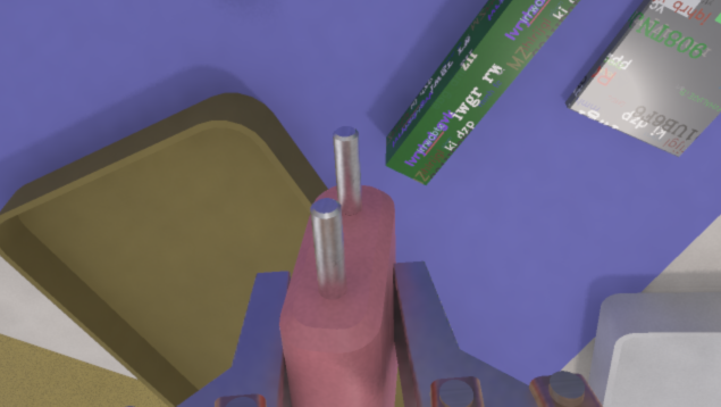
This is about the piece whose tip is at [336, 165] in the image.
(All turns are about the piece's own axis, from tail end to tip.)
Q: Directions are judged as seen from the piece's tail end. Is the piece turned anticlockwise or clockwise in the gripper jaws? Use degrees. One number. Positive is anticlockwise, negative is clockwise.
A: 11
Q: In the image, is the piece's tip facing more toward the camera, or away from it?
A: Toward
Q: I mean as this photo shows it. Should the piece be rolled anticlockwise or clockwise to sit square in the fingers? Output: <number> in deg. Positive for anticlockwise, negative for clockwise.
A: 11
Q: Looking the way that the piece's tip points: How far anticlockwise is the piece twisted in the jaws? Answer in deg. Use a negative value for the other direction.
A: 11
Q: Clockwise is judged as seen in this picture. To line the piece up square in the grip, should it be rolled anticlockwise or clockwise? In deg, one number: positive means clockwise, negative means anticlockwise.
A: -11
